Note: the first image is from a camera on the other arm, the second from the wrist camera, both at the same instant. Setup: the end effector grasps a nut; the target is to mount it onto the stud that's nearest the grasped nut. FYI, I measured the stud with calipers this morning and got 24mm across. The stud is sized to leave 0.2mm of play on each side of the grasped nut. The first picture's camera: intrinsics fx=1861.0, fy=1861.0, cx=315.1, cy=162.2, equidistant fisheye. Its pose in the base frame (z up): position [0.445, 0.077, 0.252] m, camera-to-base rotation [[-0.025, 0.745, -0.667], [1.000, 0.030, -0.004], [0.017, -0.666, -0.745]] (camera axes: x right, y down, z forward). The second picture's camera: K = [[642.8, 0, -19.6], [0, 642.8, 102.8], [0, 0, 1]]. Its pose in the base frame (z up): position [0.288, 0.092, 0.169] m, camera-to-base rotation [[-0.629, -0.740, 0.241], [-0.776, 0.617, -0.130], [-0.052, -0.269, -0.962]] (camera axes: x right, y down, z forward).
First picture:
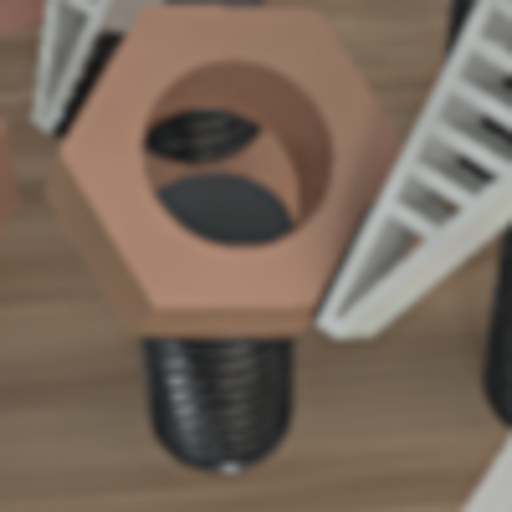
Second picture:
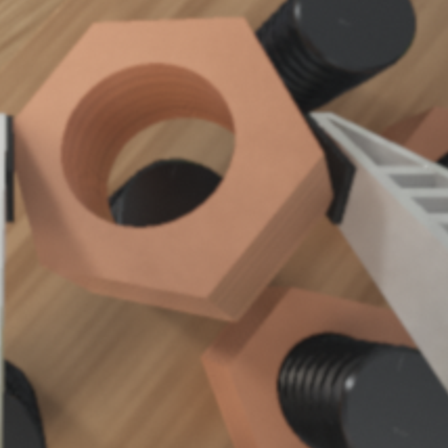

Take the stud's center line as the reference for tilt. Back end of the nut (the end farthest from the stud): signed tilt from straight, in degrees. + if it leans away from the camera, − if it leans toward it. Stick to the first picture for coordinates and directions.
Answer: -27°

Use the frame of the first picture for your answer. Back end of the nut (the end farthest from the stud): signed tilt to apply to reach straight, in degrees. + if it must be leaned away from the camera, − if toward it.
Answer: 27°

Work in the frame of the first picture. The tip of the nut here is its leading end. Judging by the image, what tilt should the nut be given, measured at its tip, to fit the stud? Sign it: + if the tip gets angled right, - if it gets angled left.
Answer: 11°

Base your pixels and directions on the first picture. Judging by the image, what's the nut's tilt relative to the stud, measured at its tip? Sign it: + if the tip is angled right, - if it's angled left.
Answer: -11°

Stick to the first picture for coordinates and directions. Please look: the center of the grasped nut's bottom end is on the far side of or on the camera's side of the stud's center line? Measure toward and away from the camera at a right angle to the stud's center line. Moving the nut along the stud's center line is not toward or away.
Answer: camera's side

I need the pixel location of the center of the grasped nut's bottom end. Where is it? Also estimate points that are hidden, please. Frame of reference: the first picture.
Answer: (209, 193)

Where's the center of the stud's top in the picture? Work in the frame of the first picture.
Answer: (213, 229)

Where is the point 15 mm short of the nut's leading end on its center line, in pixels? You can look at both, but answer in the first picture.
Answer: (230, 164)

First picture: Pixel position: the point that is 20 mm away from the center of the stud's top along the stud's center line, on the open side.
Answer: (210, 133)

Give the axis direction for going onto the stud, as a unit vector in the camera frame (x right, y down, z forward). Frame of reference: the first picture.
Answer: [-0.02, 0.67, 0.75]

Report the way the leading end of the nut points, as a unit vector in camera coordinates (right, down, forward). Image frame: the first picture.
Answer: [-0.23, 0.26, 0.94]

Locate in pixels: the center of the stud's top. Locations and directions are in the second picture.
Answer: (181, 220)

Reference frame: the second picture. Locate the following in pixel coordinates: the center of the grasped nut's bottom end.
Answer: (179, 186)

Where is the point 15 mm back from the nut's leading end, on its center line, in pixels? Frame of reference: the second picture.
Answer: (153, 154)

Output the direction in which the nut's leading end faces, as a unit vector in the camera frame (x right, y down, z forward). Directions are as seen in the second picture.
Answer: [0.49, 0.41, 0.77]

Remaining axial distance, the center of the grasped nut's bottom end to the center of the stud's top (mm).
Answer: 14.0 mm

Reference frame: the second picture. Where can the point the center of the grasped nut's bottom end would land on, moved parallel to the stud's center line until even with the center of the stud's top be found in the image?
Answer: (160, 197)

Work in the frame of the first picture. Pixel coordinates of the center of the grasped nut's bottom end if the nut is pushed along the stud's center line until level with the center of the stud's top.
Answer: (211, 259)
